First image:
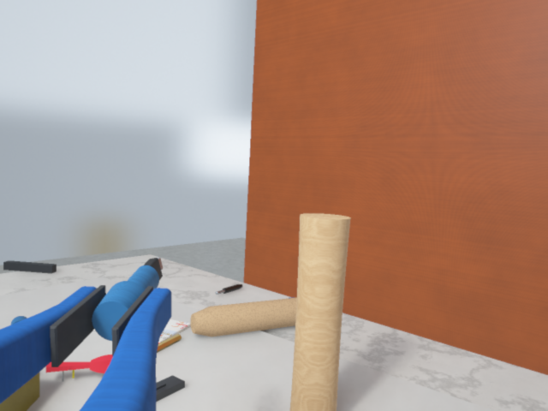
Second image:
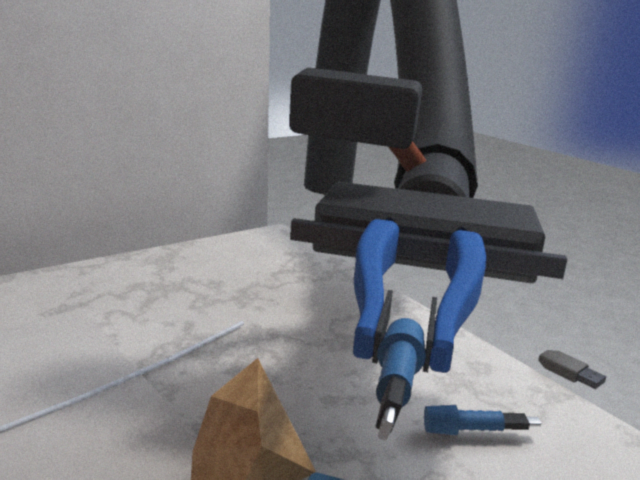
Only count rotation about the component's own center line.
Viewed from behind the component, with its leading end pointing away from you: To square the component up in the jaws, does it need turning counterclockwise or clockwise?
Clockwise
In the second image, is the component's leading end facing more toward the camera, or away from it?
Toward
